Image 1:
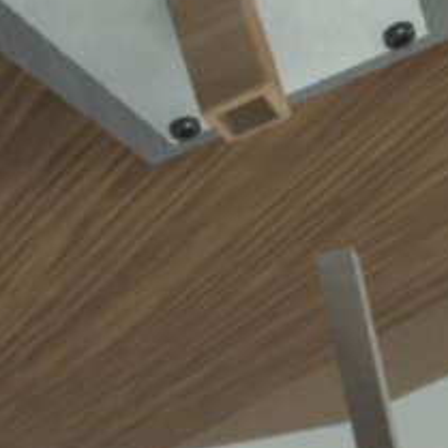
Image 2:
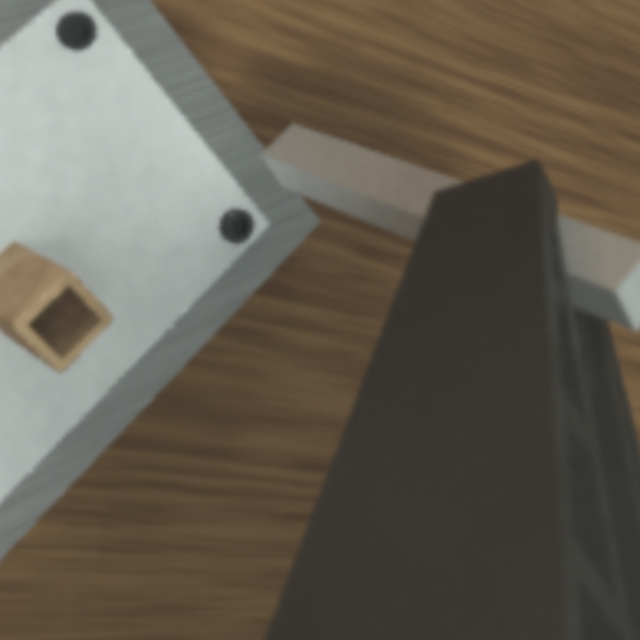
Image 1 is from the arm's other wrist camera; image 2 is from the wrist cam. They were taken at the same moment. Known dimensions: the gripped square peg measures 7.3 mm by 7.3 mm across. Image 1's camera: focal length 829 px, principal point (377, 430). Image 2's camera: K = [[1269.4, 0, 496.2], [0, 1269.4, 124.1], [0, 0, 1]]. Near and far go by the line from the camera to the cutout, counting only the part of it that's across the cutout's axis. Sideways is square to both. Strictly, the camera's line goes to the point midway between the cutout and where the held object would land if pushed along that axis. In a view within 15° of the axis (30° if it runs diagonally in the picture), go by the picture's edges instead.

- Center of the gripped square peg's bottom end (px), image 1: (336, 255)
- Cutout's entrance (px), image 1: (248, 116)
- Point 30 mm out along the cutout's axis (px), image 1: (304, 294)
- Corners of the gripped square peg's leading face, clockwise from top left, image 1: (315, 255), (350, 245), (357, 255), (324, 264)
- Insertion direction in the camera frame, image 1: [-0.30, -0.95, 0.10]
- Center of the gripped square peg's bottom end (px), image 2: (288, 155)
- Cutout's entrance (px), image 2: (65, 322)
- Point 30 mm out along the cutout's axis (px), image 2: (152, 376)
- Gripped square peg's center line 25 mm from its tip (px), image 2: (386, 192)
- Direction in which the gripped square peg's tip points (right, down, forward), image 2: [-0.68, -0.20, 0.70]
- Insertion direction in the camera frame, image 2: [-0.64, -0.12, 0.76]
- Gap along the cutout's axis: 12.8 mm
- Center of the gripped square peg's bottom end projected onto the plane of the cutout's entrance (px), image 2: (247, 144)
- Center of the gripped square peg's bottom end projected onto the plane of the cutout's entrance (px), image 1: (318, 197)

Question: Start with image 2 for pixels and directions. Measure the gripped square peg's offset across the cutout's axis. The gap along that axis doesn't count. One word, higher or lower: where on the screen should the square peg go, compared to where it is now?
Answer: lower

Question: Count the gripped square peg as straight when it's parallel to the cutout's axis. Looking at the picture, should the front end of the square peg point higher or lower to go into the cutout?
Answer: lower

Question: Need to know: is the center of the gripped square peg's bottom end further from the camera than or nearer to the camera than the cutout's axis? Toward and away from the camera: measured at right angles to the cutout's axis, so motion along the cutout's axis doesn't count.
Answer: Further

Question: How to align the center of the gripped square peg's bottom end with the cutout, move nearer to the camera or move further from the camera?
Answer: Nearer

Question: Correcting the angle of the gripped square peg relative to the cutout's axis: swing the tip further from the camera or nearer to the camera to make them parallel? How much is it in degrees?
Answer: 5.0° further

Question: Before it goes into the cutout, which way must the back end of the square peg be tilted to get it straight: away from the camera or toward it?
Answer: The back end must be tilted 5.0° toward the camera.

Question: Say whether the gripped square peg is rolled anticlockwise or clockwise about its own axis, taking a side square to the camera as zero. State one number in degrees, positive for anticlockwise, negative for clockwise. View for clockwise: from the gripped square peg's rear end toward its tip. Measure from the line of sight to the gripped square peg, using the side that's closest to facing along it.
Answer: -29.7

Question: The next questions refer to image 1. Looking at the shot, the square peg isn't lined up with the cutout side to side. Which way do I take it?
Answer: Left

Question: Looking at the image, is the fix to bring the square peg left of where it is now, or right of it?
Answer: The fix is to bring it left.

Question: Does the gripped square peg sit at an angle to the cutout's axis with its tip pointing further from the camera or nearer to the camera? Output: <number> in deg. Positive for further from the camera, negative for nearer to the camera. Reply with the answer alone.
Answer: -0.8
